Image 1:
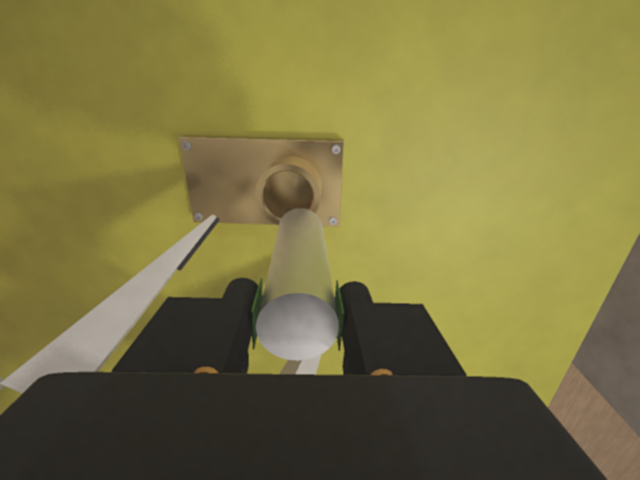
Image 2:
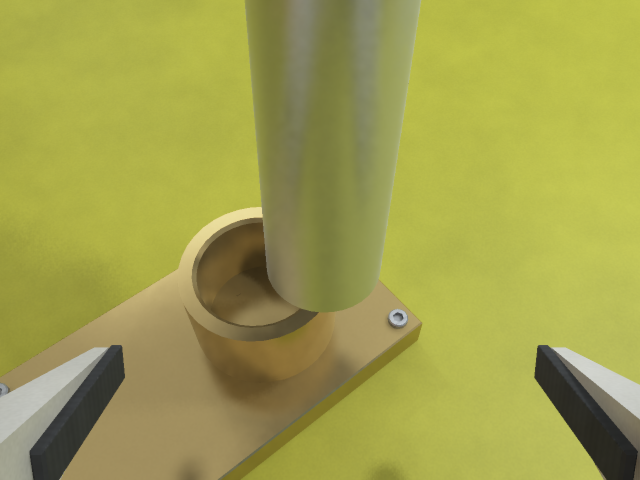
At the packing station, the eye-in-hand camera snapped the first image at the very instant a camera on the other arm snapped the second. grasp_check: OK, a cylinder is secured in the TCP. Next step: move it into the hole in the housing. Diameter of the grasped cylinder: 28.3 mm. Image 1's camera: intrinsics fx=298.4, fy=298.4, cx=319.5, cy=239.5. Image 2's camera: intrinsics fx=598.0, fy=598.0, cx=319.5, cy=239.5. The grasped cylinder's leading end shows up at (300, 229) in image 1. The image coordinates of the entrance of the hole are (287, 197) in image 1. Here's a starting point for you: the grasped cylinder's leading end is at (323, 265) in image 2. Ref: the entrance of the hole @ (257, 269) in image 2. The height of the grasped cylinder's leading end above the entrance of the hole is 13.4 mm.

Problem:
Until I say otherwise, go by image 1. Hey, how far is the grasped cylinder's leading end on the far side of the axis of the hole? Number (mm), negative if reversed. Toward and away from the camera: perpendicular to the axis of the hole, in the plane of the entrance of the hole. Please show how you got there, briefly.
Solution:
Image 1: tip at (300, 229), hole at (287, 197)
Image 2: tip at (323, 265), hole at (257, 269)
Let g be the gap along the axis, d the offset away from image 1's camera, and s the offset to the right in image 1
s ≈ 14.5 mm
In image 1 it looks 15.6 mm out along the axis: 0.33 g + 0.94 d - 0.1 s = 15.6
In image 2 it looks -2.0 mm out along the axis: 0.54 g - 0.83 d + 0.13 s = -2.0
Solving: g = 13.4 mm, d = 13.4 mm
Final answer: 13.4

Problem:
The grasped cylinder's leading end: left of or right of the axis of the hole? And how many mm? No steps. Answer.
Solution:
Right, 14.5 mm

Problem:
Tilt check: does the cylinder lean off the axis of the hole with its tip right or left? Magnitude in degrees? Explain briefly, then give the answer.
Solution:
Tip at (300, 229)
50 mm back along its center line: (299, 263)
If it were straight, that would be at (291, 269)
The difference has a component of 6.0 px right
At about 2.01 px/mm, that's 6.0 / 2.01 = 3.0 mm
Its back end leans asin(3.0 / 50) = 3° that way, so its tip points left
Final answer: Left, 3°

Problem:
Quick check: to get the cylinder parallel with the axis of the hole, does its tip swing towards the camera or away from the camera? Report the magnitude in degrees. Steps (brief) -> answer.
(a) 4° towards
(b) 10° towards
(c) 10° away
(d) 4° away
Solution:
If it were straight, the cylinder would be seen about 24° from end-on
It's seen about 20° from end-on
Its back end leans 24 - 20 = 4° towards the camera, so its tip points away from the camera
Final answer: a
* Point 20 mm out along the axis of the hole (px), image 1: (283, 206)
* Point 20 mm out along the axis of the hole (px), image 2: (249, 225)
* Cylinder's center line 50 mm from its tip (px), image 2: (329, 98)
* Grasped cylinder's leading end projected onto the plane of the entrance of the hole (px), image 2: (323, 292)
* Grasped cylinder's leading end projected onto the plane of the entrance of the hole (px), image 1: (302, 221)

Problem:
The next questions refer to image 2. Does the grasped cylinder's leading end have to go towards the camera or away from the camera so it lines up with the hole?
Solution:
Away

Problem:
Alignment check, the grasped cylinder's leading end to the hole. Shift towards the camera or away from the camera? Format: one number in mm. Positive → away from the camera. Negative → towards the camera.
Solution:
9.5

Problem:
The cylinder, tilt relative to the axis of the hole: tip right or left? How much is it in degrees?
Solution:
Left, 2°

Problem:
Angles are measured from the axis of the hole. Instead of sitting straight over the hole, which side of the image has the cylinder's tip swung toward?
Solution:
Left

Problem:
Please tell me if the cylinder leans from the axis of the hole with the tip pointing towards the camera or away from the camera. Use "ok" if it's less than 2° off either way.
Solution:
Towards

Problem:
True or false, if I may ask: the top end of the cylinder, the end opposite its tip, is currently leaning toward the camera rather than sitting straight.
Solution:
False
